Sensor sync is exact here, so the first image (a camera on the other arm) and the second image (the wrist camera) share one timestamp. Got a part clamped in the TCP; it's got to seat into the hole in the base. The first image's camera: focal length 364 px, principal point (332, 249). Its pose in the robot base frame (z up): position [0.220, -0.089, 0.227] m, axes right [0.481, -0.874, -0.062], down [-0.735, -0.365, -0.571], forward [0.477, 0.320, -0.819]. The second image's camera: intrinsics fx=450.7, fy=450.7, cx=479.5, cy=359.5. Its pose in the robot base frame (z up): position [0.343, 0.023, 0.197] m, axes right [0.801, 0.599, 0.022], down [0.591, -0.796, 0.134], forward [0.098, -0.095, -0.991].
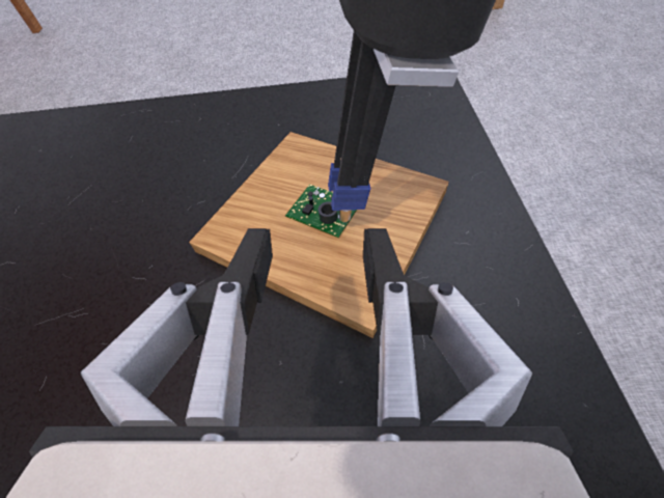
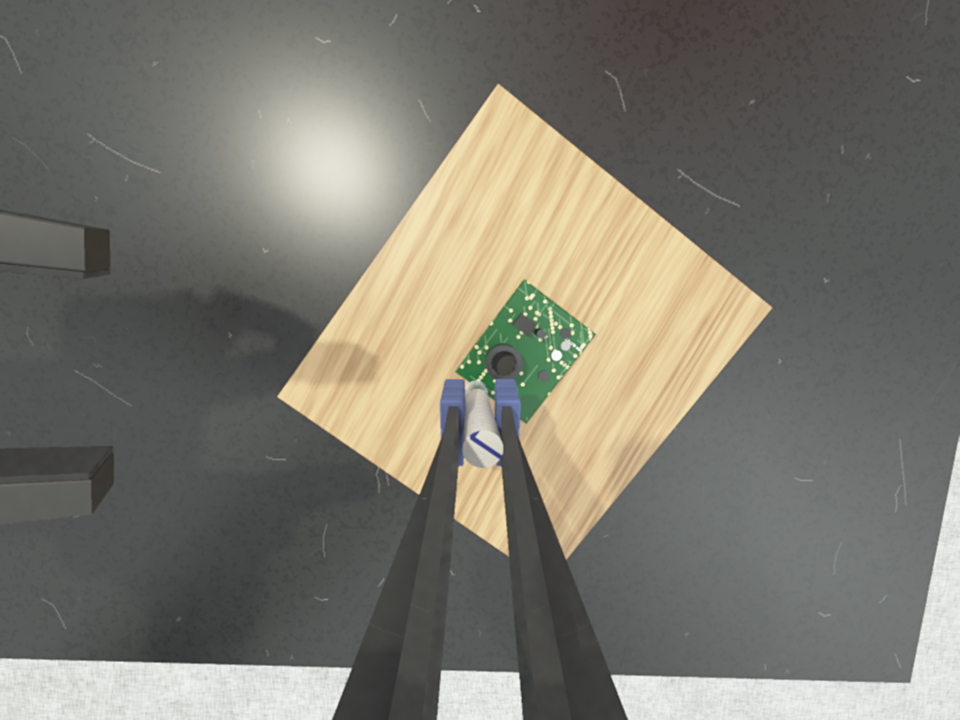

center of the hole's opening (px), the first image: (327, 209)
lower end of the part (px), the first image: (344, 217)
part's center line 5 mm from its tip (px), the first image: (344, 212)
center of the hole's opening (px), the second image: (503, 363)
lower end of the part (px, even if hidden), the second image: (475, 391)
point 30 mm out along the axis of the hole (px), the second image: (510, 377)
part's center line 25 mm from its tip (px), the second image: (478, 413)
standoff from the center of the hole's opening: 0.1 cm
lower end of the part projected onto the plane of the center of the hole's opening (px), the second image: (475, 390)
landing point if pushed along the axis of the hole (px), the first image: (344, 218)
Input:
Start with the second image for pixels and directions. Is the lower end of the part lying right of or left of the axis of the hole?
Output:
left
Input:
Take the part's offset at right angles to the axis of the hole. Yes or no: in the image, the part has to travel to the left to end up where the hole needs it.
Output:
No
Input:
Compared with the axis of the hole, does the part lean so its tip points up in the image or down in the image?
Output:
up
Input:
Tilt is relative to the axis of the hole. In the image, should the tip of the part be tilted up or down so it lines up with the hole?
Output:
down
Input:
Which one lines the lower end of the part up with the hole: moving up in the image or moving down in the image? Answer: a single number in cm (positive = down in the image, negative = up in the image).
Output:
-1.1
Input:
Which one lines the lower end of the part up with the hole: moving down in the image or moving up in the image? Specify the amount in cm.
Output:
1.1 cm up
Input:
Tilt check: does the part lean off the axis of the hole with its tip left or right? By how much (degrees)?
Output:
1 degree left
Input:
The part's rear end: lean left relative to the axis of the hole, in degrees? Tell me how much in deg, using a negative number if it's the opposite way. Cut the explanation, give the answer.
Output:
-1
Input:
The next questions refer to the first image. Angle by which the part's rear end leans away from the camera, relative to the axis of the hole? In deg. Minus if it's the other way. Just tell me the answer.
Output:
2
